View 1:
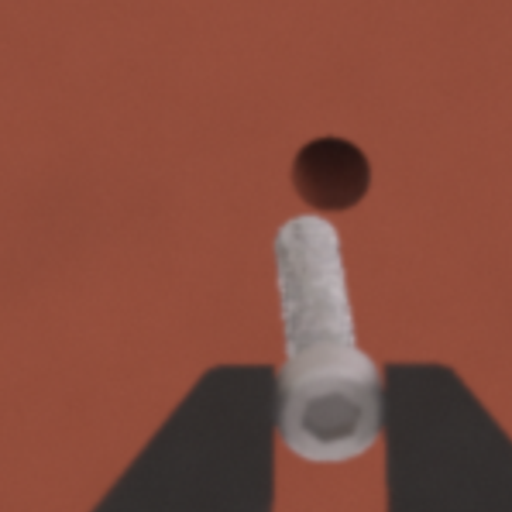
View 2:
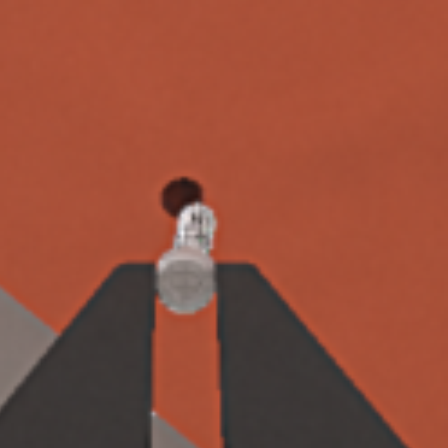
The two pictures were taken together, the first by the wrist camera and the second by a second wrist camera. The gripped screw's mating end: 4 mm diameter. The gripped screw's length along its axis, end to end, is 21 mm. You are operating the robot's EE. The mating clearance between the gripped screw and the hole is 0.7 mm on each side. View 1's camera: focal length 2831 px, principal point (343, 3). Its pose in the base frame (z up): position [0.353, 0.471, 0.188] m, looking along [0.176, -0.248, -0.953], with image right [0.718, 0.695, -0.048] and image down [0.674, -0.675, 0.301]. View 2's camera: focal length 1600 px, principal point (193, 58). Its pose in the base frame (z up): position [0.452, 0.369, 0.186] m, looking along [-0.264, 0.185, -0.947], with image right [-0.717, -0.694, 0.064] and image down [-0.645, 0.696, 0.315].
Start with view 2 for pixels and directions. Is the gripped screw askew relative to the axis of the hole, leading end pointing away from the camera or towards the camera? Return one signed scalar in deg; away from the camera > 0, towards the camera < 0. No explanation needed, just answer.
7
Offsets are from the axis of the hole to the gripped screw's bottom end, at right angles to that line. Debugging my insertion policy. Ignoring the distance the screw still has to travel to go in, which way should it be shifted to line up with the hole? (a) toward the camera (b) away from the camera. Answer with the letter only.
b
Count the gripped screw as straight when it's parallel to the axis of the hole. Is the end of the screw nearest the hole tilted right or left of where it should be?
right
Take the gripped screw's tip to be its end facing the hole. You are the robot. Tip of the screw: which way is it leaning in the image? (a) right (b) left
a
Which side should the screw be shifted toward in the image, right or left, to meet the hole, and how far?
Left, 1.3 mm
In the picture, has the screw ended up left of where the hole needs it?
No
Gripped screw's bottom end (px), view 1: (306, 242)
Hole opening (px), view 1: (330, 174)
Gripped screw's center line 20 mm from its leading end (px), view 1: (330, 411)
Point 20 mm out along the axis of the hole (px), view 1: (313, 296)
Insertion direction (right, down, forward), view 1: [0.05, -0.30, 0.95]
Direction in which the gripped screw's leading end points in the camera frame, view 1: [-0.08, -0.40, 0.91]
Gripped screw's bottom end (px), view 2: (197, 220)
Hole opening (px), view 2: (183, 198)
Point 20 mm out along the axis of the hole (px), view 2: (194, 274)
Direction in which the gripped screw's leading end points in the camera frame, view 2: [0.06, -0.21, 0.97]
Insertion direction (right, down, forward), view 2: [-0.06, -0.32, 0.95]
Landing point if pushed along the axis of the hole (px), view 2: (192, 188)
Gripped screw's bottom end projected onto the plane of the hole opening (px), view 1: (314, 191)
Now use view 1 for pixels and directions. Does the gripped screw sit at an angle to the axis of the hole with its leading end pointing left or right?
Left
